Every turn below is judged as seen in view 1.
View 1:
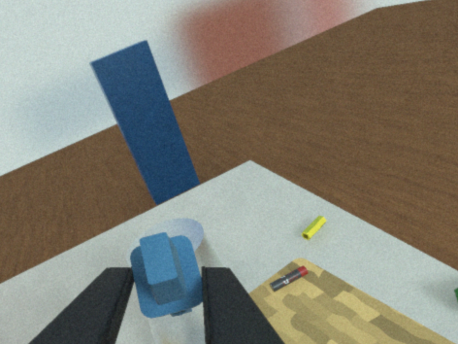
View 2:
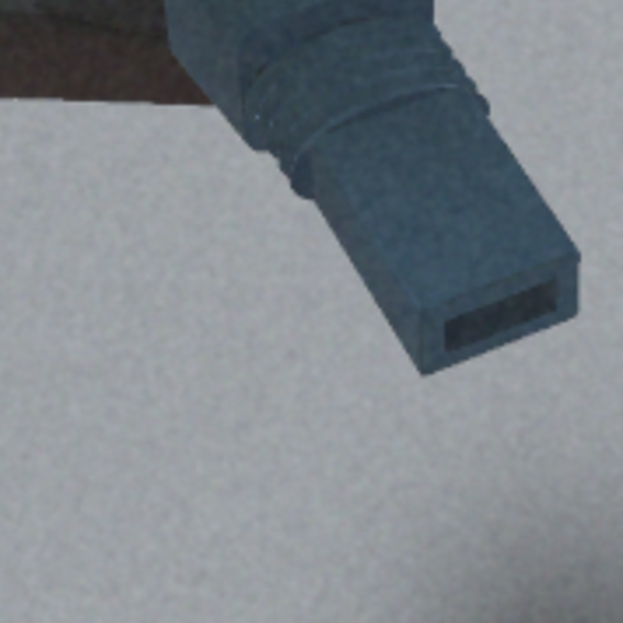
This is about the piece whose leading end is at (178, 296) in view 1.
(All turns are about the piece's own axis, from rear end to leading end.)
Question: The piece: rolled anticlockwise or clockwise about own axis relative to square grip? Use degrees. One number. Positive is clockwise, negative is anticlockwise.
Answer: -15

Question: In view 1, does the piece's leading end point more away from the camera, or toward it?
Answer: away
